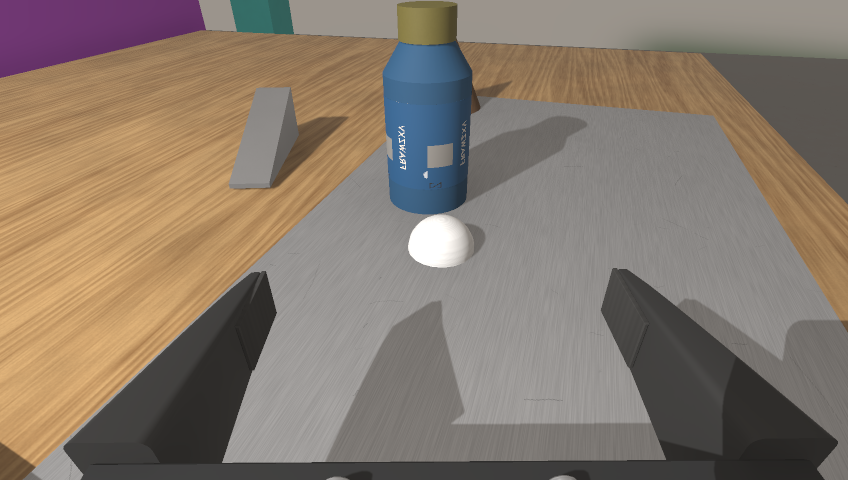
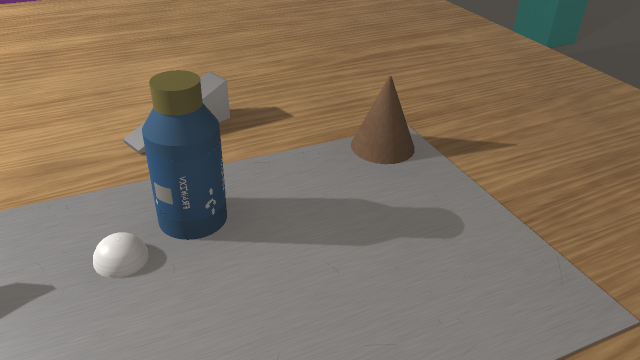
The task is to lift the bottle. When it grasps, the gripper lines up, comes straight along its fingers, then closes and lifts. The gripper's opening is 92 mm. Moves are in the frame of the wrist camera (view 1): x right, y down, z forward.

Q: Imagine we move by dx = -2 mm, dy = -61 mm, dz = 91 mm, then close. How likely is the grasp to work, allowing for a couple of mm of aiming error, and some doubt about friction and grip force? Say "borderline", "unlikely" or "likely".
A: unlikely

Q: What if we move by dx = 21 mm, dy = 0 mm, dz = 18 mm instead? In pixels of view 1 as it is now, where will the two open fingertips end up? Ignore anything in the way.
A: [358, 285] and [650, 283]

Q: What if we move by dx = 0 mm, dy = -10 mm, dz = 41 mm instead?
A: [309, 251] and [560, 249]
